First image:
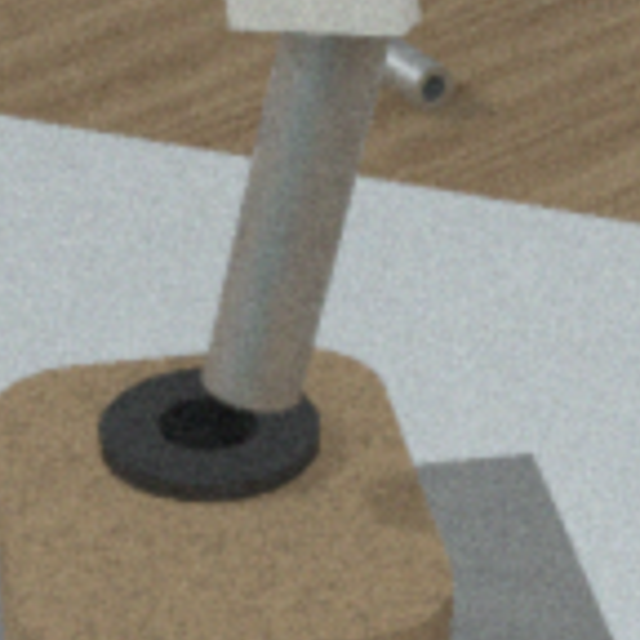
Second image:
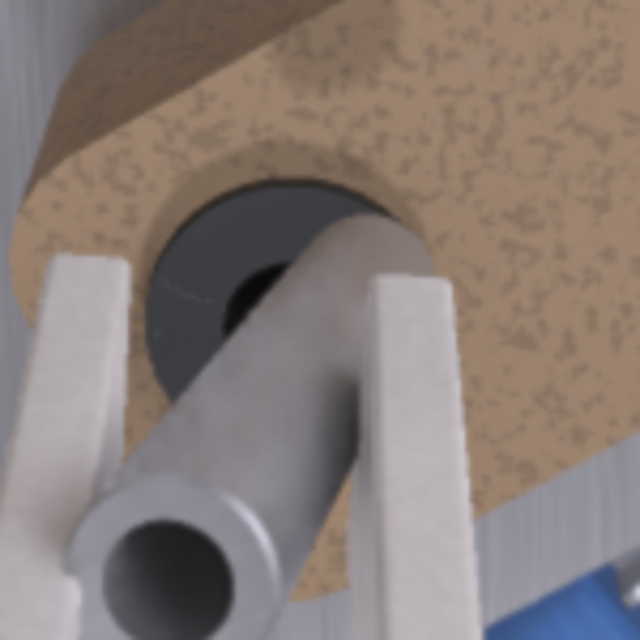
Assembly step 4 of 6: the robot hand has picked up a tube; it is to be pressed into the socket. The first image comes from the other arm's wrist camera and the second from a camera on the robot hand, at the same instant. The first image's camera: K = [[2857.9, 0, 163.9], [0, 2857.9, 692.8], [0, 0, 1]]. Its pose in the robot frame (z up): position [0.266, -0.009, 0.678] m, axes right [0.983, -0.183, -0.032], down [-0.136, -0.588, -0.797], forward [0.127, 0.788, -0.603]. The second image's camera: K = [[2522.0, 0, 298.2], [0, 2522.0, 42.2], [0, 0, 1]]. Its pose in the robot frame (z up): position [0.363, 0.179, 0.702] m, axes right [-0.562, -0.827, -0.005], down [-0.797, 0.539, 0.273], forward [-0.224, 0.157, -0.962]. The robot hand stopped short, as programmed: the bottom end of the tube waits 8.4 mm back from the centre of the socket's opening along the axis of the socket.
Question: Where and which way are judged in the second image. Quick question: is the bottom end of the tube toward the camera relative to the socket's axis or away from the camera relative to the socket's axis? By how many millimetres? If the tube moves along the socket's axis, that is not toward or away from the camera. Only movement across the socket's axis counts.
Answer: Toward, 6.5 mm
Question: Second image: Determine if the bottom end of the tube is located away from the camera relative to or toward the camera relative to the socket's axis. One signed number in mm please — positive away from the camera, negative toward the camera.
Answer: -6.5
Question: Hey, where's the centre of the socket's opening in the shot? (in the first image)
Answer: (209, 423)
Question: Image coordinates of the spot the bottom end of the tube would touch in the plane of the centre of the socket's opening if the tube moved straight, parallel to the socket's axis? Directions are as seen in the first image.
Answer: (253, 464)
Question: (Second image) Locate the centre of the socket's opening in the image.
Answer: (292, 326)
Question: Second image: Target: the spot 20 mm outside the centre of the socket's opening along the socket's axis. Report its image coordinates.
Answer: (289, 447)
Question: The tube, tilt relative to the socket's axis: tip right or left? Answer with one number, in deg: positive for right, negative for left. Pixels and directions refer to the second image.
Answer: 8
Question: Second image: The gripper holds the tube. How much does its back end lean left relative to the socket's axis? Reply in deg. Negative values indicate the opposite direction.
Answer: 8
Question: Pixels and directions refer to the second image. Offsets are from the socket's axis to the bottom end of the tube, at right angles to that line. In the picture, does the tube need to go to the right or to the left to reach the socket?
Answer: It needs to go to the left.
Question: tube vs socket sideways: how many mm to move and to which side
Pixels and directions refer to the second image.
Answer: 5.3 mm, left
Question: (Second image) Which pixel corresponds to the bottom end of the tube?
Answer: (367, 283)
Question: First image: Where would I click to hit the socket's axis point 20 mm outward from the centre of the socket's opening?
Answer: (204, 234)
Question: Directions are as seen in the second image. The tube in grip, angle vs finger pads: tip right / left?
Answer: Right
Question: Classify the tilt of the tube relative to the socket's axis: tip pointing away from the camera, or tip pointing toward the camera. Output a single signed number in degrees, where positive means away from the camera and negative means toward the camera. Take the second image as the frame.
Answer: 11
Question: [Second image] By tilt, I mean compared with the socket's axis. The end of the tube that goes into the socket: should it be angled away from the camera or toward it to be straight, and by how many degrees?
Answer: Toward the camera, 11°
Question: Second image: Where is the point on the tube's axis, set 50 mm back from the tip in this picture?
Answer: (239, 477)
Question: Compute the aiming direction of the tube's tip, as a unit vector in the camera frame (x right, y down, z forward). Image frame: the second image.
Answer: [0.15, -0.09, 0.98]
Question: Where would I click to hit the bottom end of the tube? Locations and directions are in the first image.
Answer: (251, 385)
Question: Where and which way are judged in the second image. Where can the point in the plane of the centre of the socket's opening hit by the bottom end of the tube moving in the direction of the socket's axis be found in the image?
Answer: (365, 239)
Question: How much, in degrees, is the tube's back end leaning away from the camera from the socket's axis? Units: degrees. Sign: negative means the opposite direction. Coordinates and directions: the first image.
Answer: 4
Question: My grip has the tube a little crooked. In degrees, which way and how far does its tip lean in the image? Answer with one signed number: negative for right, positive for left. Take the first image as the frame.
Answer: 13°
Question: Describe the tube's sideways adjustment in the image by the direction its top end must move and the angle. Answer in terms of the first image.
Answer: Left, 13°
